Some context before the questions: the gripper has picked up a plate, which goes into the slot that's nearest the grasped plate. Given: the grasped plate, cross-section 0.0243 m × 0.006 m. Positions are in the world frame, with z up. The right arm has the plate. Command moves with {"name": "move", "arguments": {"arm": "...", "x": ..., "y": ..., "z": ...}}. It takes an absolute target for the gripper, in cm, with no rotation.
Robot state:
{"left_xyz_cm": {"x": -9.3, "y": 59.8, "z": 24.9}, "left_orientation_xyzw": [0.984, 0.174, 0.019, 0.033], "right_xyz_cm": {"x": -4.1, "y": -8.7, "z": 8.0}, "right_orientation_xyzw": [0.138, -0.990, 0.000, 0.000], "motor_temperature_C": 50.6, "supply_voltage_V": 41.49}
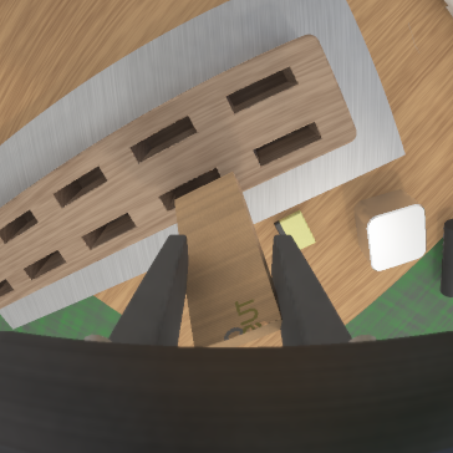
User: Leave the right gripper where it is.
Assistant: {"name": "move", "arguments": {"arm": "right", "x": -4.1, "y": -8.7, "z": 8.0}}
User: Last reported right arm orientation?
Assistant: [0.138, -0.990, 0.000, 0.000]
